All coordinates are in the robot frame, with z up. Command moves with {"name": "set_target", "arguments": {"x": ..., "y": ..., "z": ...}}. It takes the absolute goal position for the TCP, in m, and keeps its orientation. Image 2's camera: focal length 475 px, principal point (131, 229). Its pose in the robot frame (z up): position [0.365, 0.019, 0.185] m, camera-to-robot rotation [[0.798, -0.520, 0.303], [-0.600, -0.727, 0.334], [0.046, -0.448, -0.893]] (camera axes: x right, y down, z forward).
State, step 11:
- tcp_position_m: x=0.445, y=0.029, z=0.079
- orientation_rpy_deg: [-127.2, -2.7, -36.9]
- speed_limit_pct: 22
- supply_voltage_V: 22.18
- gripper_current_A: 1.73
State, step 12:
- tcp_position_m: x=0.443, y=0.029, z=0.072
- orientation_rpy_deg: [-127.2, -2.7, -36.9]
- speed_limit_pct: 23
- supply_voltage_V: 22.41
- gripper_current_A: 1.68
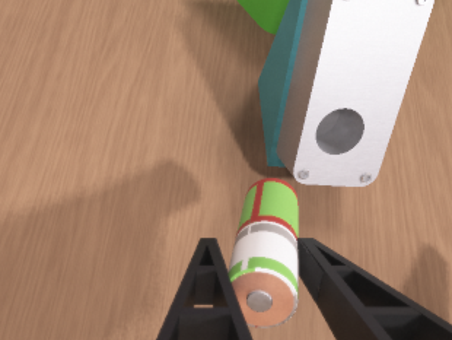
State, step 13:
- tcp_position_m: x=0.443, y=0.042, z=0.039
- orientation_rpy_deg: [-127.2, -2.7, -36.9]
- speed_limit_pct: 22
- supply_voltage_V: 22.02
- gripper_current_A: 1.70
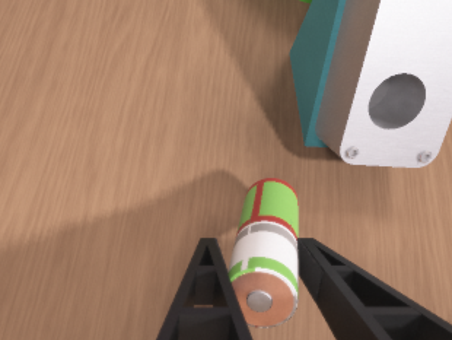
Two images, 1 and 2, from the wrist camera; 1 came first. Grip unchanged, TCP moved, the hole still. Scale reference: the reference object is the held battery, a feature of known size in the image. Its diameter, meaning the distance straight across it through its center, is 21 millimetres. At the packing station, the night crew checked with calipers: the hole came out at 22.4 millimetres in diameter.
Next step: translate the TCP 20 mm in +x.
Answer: {"name": "set_target", "arguments": {"x": 0.463, "y": 0.042, "z": 0.039}}

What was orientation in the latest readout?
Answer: [-127.2, -2.7, -36.9]

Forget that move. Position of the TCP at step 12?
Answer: x=0.443, y=0.029, z=0.072
